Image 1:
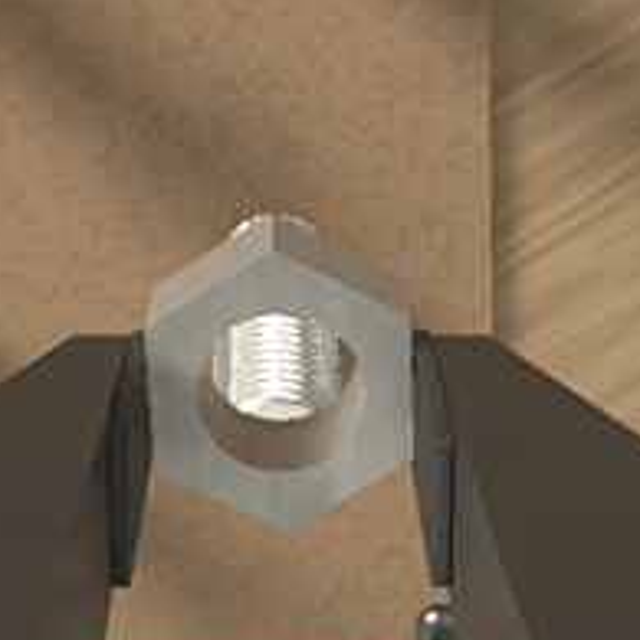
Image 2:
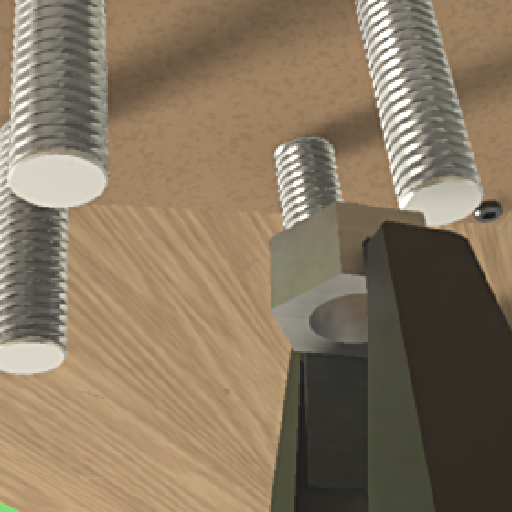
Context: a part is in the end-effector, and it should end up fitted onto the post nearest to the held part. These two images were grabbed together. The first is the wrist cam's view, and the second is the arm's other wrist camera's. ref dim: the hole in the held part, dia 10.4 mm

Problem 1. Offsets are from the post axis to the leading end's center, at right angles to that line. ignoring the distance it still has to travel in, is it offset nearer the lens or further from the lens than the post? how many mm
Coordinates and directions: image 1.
nearer the lens, 12.1 mm

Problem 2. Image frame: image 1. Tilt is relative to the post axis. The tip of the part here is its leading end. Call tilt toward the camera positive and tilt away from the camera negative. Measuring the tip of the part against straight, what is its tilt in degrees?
-5.2°
